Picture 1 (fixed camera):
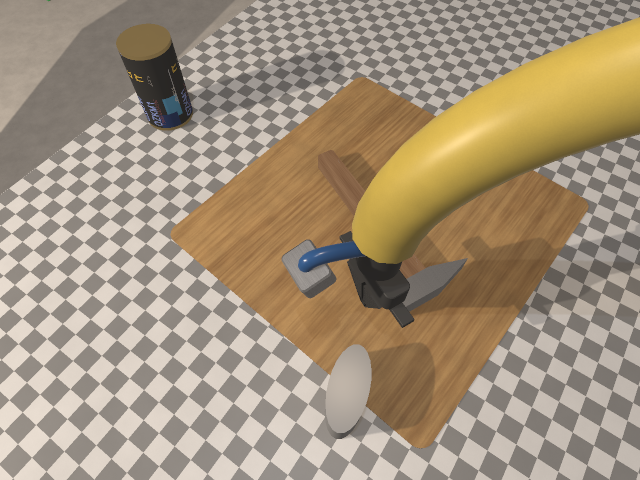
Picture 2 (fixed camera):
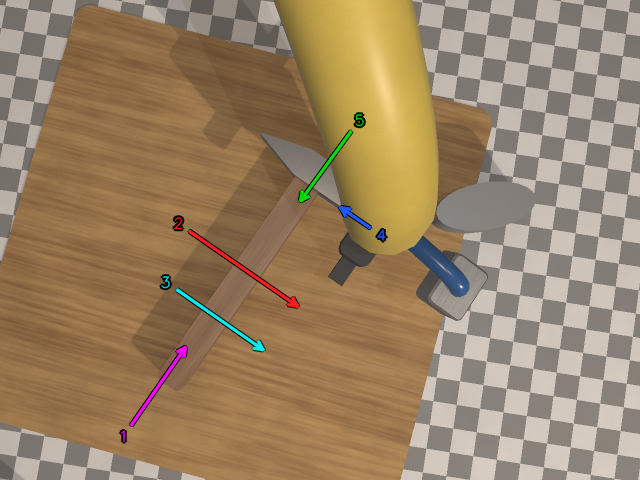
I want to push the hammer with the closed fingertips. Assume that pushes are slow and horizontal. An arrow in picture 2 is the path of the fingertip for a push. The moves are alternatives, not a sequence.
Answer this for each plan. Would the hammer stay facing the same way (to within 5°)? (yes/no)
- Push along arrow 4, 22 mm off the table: yes
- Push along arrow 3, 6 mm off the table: no
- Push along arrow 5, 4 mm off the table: yes
